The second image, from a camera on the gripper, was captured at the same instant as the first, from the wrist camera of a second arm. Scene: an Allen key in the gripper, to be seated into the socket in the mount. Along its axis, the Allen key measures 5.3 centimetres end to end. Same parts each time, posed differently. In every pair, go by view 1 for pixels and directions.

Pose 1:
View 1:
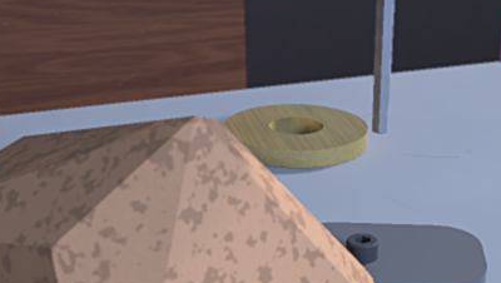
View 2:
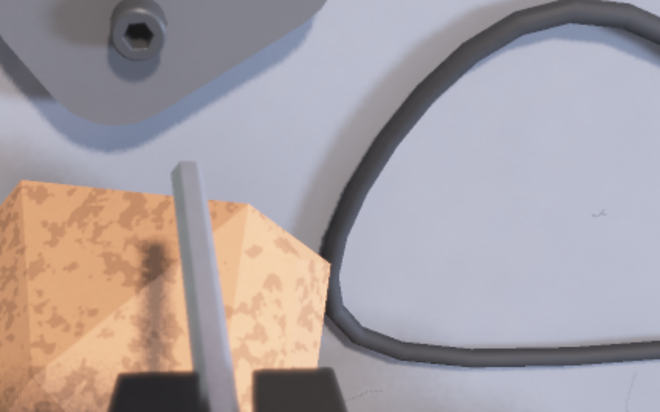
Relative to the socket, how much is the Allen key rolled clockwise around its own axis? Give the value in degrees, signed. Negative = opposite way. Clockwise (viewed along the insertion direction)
+8
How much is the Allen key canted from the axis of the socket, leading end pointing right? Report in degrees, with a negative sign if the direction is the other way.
0
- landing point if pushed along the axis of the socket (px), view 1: (375, 251)
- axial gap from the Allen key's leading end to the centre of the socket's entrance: 29 mm

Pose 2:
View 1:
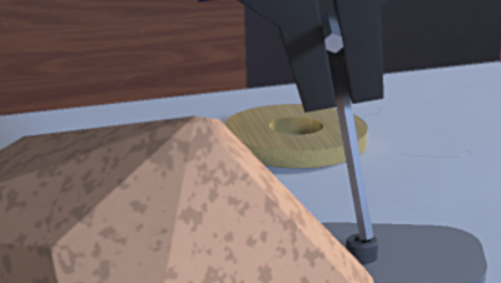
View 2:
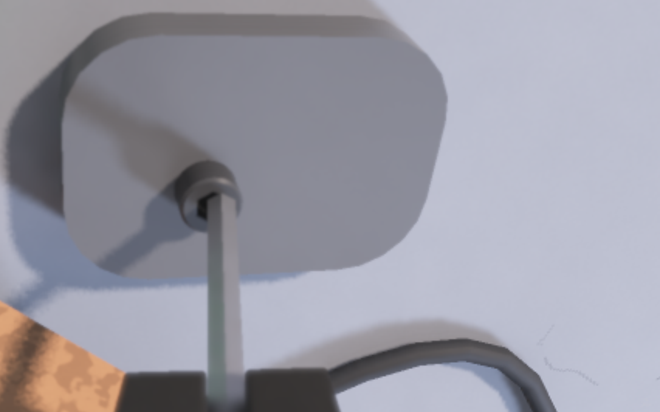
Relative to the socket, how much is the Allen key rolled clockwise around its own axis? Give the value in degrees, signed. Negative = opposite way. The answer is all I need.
-5
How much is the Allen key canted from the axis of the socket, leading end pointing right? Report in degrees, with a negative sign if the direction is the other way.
+11
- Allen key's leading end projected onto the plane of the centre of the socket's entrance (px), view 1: (366, 238)
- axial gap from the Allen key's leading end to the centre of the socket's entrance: 0 mm

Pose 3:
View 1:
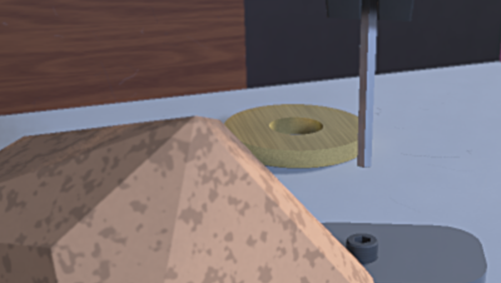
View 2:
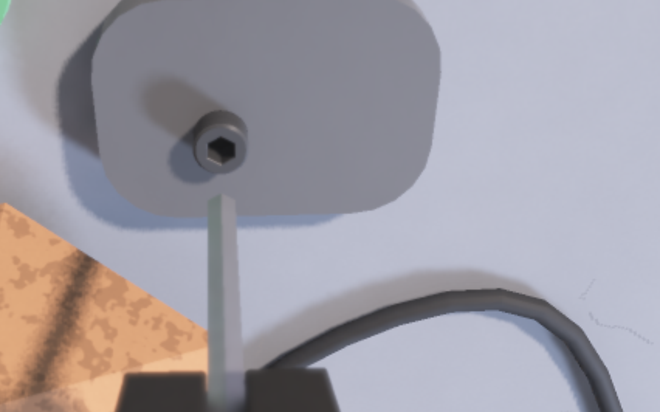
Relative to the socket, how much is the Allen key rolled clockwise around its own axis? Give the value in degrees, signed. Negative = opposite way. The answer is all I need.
0
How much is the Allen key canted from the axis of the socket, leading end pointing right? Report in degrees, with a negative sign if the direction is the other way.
0
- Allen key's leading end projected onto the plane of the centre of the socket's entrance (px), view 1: (361, 235)
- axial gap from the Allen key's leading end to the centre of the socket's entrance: 18 mm

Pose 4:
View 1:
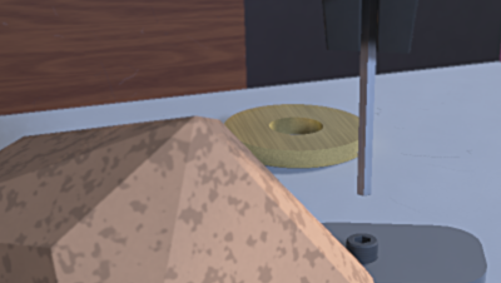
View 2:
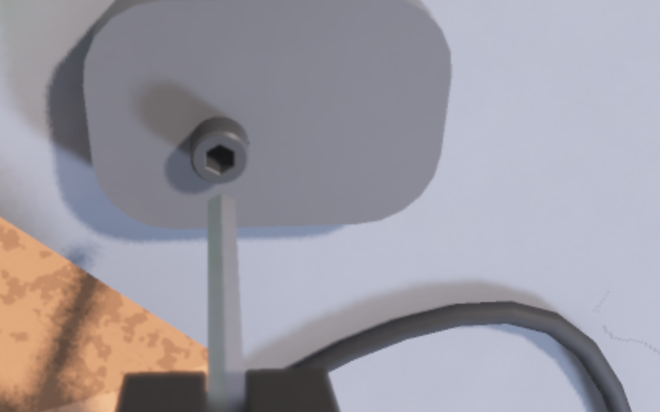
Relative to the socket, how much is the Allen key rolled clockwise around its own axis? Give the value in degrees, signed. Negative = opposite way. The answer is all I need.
0
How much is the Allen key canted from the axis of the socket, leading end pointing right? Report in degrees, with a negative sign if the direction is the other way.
0
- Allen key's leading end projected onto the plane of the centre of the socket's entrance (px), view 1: (362, 239)
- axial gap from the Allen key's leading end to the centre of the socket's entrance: 12 mm

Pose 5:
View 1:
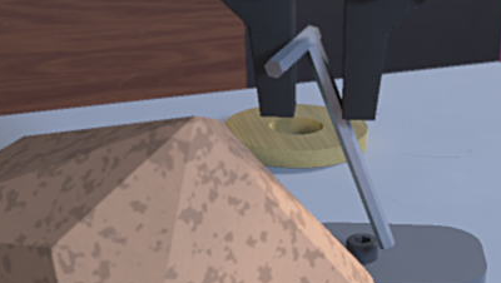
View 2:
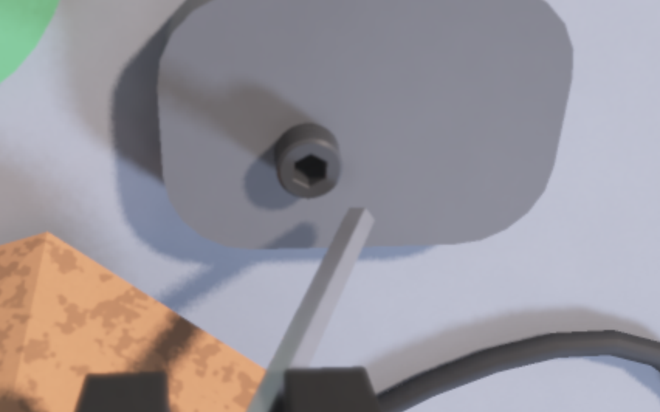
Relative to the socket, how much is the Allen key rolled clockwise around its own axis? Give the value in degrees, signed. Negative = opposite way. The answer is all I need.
+21
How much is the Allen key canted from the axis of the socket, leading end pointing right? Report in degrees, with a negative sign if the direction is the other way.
+21
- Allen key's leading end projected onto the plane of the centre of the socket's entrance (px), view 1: (387, 251)
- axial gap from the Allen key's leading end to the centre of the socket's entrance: 1 mm

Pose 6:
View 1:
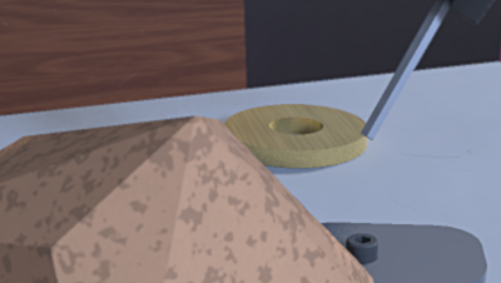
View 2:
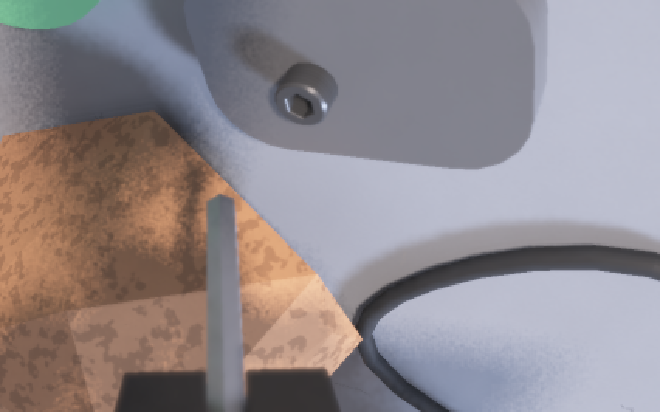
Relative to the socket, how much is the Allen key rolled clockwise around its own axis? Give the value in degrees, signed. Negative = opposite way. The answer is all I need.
+5
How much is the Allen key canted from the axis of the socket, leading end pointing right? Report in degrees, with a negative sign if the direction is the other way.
-28
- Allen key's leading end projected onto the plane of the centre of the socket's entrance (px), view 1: (363, 230)
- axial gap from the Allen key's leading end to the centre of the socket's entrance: 24 mm
